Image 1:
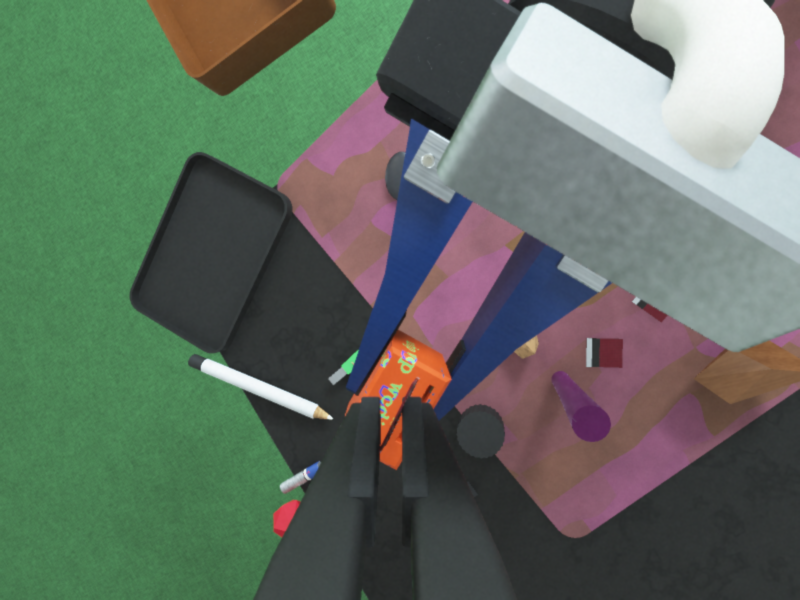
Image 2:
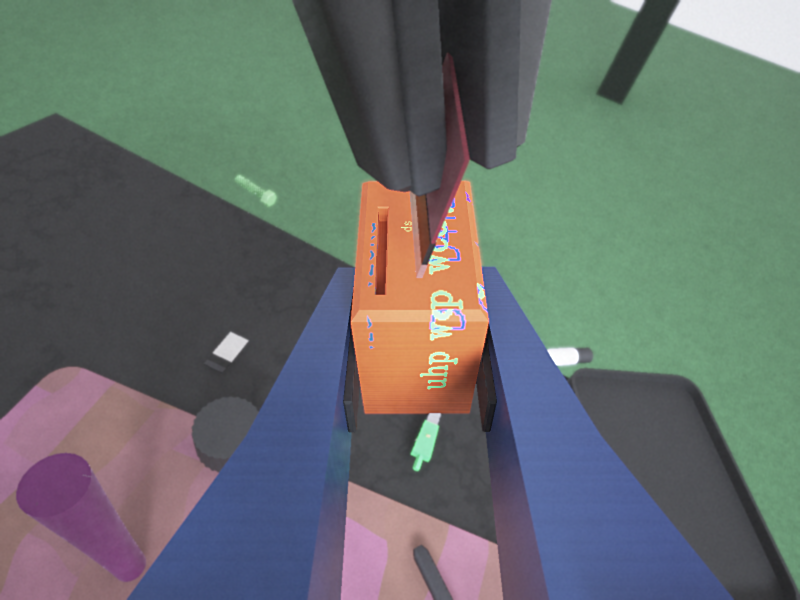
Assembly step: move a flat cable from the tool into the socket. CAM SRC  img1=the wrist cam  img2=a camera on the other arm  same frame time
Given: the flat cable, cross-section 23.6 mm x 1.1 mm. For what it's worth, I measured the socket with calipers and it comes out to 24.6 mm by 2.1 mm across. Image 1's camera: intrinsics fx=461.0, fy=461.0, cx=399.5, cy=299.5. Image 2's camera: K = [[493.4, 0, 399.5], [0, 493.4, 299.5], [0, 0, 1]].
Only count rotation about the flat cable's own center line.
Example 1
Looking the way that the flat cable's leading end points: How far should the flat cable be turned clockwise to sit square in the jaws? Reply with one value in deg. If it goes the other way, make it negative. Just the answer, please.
-27

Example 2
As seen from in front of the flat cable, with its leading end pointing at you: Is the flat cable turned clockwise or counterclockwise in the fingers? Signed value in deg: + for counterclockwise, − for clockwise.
27

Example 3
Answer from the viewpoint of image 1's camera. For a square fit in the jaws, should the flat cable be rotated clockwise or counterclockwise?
Counterclockwise

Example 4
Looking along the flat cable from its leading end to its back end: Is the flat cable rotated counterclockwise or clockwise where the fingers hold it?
Counterclockwise
